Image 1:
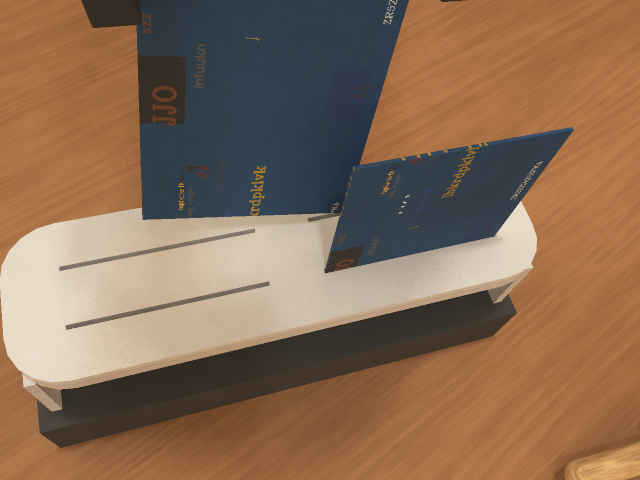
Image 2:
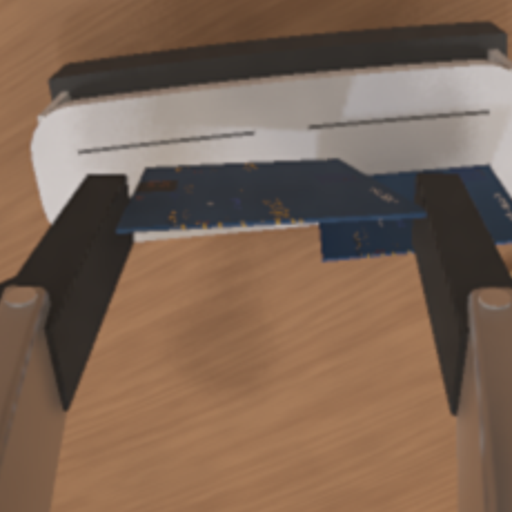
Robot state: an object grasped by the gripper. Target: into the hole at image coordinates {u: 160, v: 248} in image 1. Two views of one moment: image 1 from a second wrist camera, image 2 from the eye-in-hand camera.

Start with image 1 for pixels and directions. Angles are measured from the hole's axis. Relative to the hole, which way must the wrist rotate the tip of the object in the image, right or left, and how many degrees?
Right, 7 degrees
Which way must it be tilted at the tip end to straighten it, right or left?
right
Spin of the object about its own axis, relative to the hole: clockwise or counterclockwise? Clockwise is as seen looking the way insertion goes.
Clockwise
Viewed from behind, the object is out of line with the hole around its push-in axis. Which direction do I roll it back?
Counterclockwise
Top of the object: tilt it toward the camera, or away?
Toward
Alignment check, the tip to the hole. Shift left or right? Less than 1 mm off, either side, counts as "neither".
Left
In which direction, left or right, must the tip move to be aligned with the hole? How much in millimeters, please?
Left, 24.3 mm
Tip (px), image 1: [248, 215]
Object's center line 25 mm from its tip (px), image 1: [258, 141]
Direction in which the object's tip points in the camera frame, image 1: [-0.18, 0.67, 0.72]
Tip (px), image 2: [242, 163]
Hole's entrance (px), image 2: [164, 142]
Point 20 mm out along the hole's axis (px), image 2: [153, 166]
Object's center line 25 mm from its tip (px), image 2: [249, 175]
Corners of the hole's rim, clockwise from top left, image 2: [80, 150], [251, 131], [251, 135], [80, 154]
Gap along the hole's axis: 15.7 mm
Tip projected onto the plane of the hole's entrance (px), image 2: [245, 145]
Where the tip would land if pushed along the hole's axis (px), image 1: [247, 243]
